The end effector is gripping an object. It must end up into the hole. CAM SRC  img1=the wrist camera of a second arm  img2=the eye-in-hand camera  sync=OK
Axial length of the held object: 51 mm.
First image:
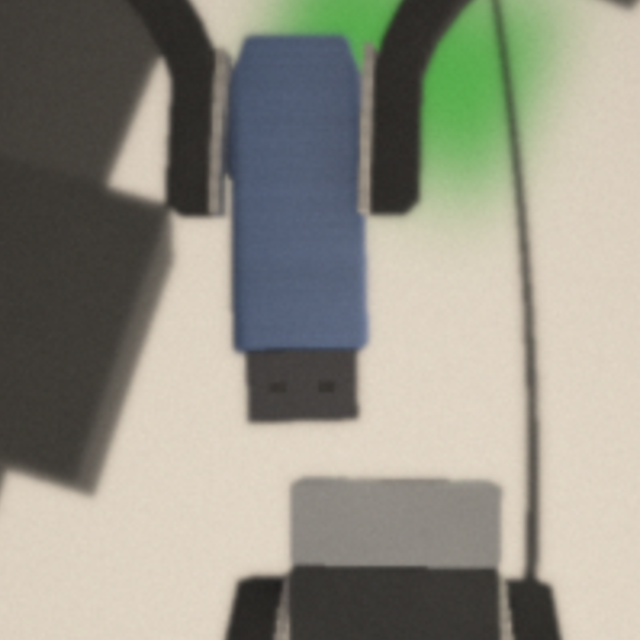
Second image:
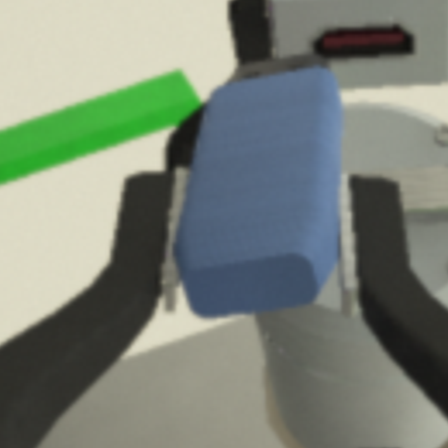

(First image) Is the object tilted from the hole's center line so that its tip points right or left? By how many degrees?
2° right

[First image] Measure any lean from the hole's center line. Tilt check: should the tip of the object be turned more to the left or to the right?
left

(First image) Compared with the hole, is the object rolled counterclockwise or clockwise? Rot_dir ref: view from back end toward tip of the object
Counterclockwise

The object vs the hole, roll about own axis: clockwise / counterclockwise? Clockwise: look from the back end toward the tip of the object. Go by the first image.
Counterclockwise

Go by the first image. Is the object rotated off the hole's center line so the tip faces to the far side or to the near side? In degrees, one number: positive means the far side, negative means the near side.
-3

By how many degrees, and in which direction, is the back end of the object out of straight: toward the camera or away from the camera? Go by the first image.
3°, away from the camera

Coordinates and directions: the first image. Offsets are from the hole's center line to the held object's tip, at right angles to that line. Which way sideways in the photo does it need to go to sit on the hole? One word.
right

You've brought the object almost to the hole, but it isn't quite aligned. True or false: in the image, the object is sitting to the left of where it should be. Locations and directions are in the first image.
True

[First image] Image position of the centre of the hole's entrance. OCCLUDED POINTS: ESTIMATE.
(396, 479)

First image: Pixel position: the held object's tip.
(302, 422)

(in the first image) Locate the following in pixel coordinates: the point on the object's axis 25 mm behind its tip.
(297, 227)

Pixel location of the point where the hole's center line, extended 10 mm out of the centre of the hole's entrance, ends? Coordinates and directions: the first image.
(397, 400)

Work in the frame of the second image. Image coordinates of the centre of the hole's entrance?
(363, 42)

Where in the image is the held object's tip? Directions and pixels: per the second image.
(279, 72)

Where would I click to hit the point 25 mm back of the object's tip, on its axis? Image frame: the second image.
(267, 162)

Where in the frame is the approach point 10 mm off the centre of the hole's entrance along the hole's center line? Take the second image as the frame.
(367, 75)

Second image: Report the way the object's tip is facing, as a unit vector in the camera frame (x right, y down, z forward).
[0.07, -0.52, 0.85]

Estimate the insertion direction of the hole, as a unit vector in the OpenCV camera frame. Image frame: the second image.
[0.02, -0.56, 0.83]

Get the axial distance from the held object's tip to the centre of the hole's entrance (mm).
7

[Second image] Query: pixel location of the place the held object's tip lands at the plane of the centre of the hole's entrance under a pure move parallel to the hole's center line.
(280, 48)

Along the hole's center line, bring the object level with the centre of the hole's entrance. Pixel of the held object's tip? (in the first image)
(301, 478)

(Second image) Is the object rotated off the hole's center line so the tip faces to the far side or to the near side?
Far side

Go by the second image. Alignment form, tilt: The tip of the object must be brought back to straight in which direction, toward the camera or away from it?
The tip must be brought back 3° toward the camera.
